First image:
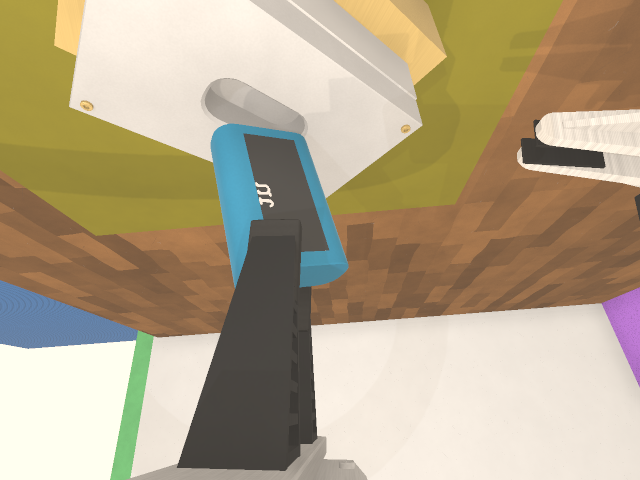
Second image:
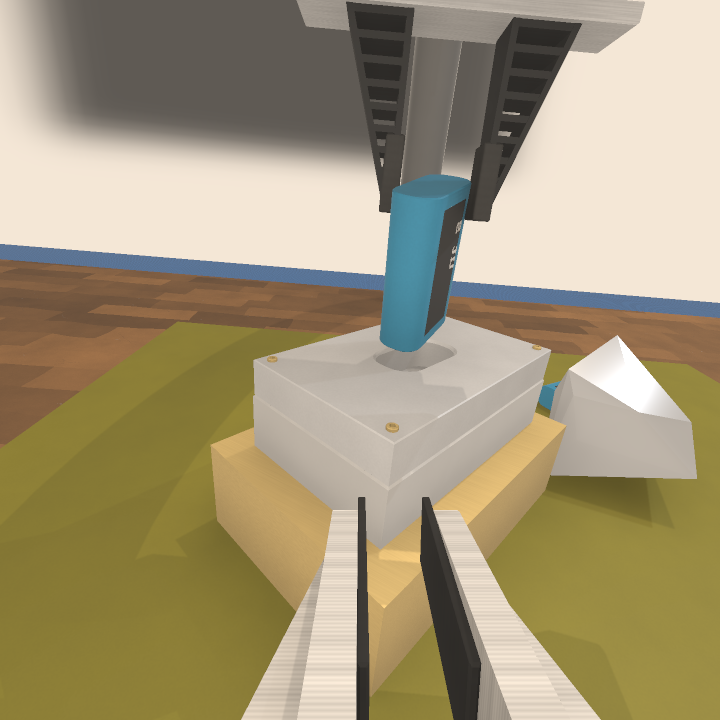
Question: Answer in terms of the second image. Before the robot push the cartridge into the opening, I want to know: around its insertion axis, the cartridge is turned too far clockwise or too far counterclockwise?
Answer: Too far counterclockwise
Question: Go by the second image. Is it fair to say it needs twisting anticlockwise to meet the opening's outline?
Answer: No
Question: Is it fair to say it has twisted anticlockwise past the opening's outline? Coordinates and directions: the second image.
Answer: Yes
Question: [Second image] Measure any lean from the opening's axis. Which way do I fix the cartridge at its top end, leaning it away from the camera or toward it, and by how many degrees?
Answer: Away from the camera, 12°
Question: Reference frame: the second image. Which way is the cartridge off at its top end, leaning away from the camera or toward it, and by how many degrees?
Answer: Toward the camera, 12°
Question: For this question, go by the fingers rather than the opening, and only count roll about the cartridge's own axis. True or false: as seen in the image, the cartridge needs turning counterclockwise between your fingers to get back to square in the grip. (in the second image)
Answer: True
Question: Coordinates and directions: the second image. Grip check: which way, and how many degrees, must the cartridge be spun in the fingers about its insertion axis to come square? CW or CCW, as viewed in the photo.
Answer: CCW 29°
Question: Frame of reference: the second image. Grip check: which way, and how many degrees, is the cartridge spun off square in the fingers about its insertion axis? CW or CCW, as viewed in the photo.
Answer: CW 29°
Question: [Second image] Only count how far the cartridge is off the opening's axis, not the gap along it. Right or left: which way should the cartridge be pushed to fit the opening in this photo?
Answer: It should be pushed to the right.
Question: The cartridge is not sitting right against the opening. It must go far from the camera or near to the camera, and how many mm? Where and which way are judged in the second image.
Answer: Far from the camera, by 1 mm.
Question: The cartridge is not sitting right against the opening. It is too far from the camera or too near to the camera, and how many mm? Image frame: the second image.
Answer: Too near to the camera, by 1 mm.
